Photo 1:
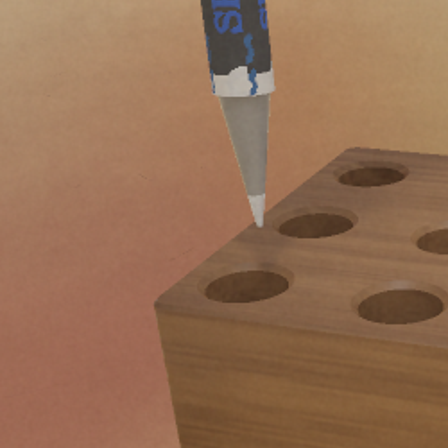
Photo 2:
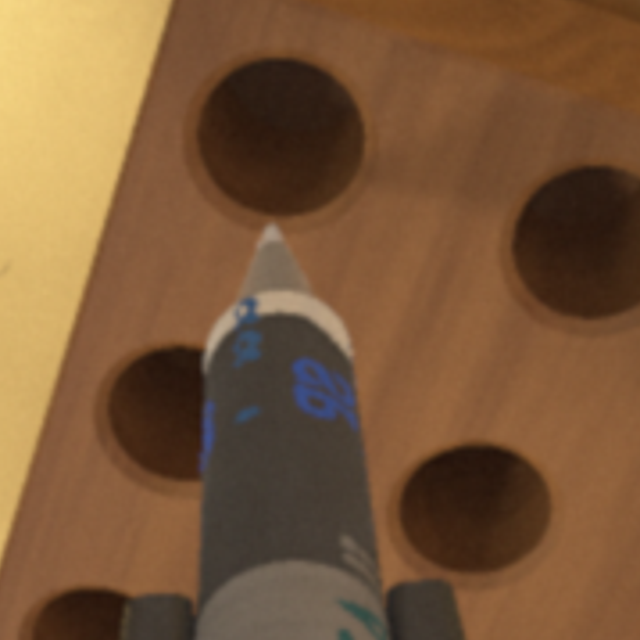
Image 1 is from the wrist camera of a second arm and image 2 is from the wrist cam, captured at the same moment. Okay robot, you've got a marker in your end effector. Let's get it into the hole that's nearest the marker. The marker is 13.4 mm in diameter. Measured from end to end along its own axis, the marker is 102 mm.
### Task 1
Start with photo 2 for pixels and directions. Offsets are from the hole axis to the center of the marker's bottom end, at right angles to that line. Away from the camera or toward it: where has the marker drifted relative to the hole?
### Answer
Away from it
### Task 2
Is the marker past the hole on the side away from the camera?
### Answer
Yes
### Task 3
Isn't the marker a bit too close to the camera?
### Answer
No
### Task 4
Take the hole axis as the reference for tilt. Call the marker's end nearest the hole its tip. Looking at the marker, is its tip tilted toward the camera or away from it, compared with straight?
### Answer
away
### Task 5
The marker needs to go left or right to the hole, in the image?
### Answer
Left
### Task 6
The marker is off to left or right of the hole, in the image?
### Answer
Right
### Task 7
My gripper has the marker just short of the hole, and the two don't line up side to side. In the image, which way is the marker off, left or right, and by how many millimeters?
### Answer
Right, 1.3 mm
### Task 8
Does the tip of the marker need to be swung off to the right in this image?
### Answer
Yes.
